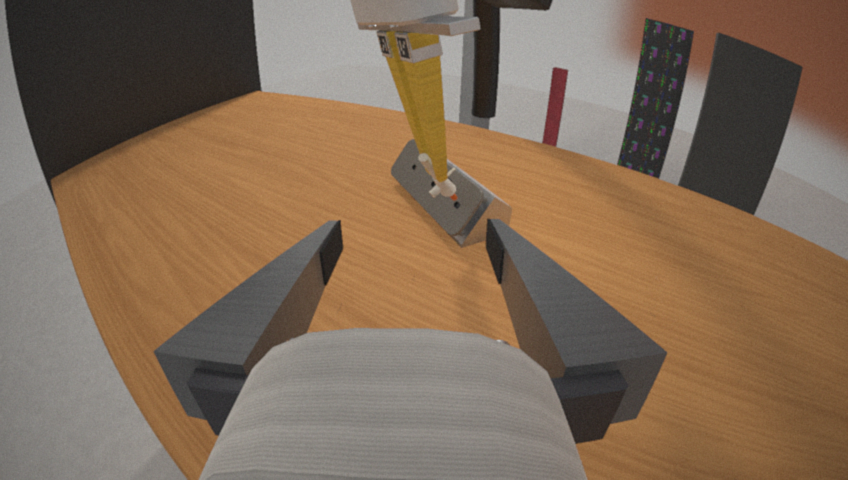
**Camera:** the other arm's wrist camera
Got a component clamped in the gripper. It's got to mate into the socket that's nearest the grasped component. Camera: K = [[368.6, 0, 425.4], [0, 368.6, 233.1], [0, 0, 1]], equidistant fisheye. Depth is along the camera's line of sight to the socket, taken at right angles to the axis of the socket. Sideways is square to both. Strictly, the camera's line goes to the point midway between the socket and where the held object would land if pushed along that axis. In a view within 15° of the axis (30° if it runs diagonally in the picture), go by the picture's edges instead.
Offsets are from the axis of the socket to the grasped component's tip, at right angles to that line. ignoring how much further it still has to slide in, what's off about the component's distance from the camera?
it's too close

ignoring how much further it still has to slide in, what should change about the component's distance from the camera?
make it farther

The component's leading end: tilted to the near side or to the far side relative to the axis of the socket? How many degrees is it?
far side, 1.6°

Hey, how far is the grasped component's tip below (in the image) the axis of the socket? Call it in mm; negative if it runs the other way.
-3.8

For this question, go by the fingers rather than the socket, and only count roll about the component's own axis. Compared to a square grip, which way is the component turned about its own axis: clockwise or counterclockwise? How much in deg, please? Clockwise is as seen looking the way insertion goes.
Hard to tell from this view: probably between 16.0° clockwise and 23.0° counterclockwise. I'd look again from closer, or from another side.

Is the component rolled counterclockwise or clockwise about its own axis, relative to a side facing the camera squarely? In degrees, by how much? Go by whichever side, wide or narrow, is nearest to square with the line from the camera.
Can't tell exactly from this view: probably between 23.0° clockwise and 16.0° counterclockwise. I'd look again from closer, or from another side.

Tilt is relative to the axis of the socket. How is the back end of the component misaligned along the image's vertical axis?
Tilted up

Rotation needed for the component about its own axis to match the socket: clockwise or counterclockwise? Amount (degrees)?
Unclear from this view: probably between 12.0° clockwise and 27.0° counterclockwise. I'd look again from closer, or from another side.
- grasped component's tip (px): [454, 197]
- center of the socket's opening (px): [456, 205]
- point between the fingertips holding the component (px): [436, 176]
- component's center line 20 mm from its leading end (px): [441, 180]
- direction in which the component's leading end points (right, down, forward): [0.51, 0.54, 0.67]
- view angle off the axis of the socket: 47.3°
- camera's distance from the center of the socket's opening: 27.8 cm
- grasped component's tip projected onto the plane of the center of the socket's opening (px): [460, 201]
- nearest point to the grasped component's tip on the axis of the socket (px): [450, 201]
